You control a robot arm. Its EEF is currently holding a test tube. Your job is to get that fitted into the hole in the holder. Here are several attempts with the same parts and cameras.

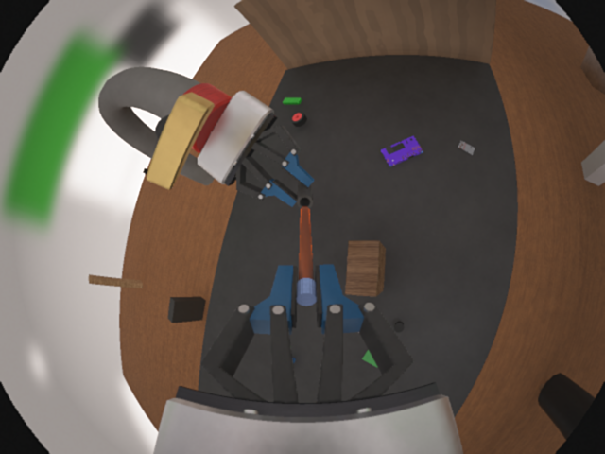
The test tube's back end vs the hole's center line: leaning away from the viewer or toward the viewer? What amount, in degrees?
0°

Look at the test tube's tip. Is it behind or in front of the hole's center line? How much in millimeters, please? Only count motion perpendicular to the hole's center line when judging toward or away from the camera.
0.0 mm
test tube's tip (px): [305, 210]
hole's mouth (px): [304, 202]

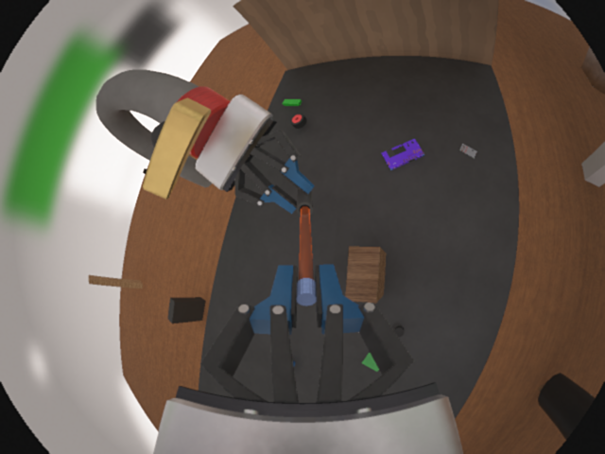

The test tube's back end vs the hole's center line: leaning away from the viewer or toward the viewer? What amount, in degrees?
0°

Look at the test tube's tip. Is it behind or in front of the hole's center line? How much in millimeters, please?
4.8 mm in front
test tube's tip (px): [305, 210]
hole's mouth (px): [304, 209]

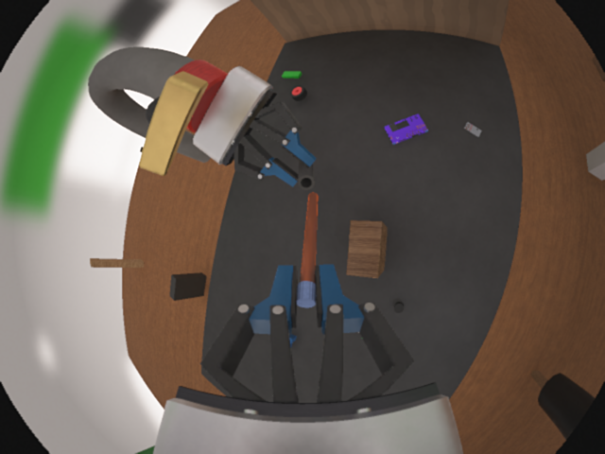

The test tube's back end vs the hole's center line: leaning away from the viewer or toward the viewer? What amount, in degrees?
2° away

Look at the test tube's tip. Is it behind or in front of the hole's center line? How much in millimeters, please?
3.7 mm behind
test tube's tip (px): [313, 195]
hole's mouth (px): [306, 182]

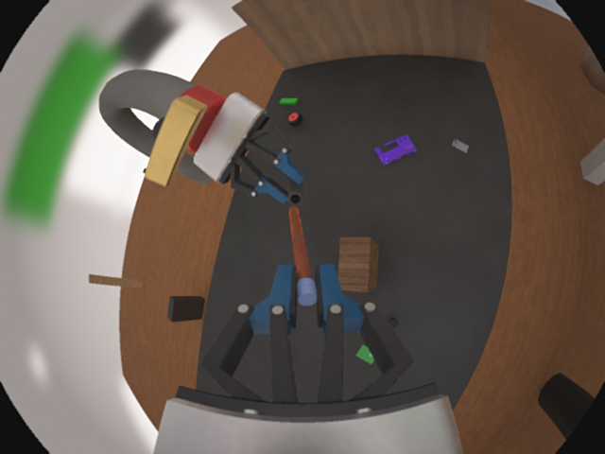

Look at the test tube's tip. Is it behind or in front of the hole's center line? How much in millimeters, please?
0.1 mm behind
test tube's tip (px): [293, 210]
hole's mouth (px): [295, 199]

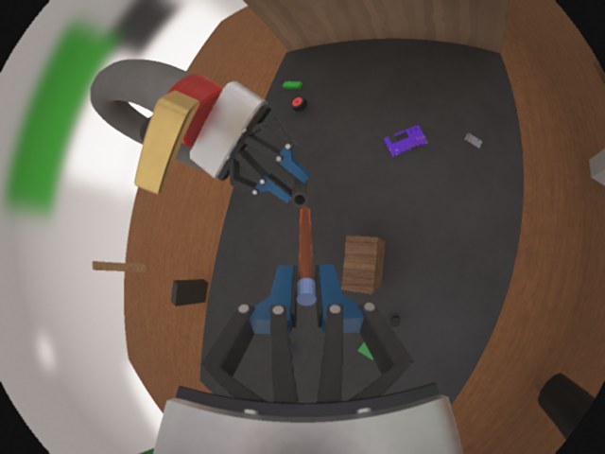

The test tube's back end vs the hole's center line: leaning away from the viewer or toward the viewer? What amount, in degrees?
5° toward

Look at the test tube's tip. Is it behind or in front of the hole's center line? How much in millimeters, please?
4.2 mm behind
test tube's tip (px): [305, 210]
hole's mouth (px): [299, 199]

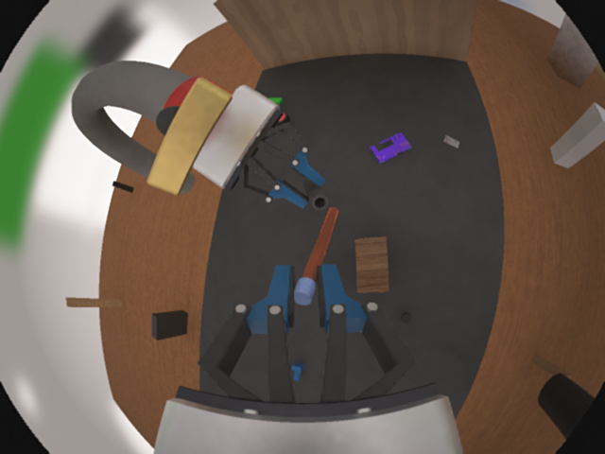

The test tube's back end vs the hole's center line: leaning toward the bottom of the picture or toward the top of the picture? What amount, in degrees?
1° down

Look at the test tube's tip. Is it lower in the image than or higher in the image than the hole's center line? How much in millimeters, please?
2.8 mm lower
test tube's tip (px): [333, 210]
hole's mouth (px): [320, 202]

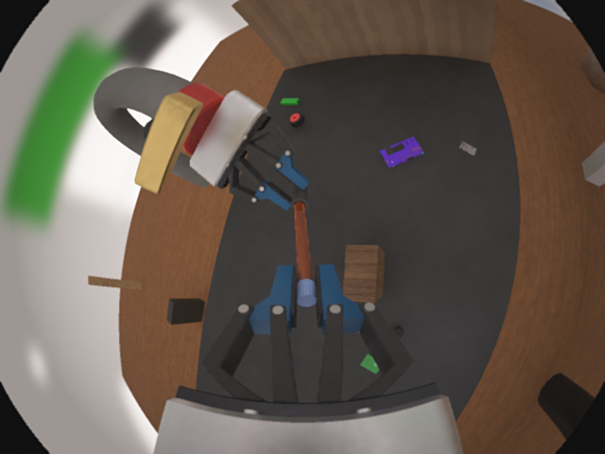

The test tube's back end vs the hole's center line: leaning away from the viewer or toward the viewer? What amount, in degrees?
4° away

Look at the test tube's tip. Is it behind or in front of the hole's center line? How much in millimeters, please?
4.2 mm in front
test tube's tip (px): [299, 205]
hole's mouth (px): [299, 206]

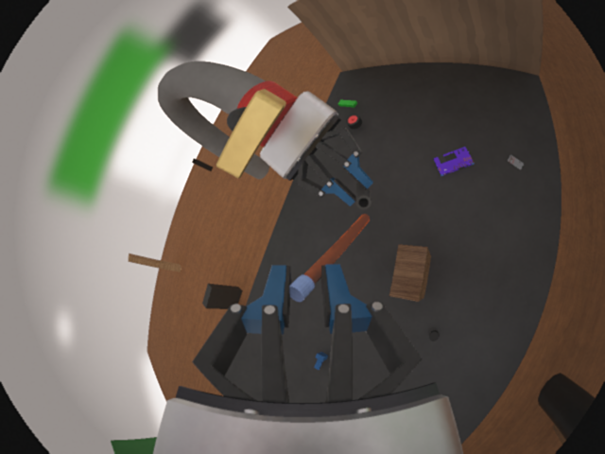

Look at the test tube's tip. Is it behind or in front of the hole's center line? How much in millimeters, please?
1.2 mm in front
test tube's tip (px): [365, 217]
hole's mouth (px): [363, 202]
